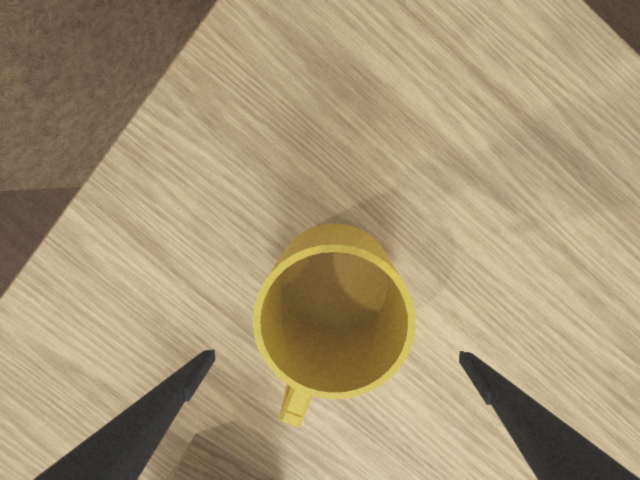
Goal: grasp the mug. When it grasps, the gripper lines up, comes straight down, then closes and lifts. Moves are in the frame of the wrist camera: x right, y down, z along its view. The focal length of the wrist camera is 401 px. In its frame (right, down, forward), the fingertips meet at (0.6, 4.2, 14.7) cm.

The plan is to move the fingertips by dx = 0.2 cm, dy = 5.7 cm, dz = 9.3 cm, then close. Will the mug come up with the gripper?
No

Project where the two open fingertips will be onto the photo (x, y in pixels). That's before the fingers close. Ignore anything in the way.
(259, 405) and (408, 406)
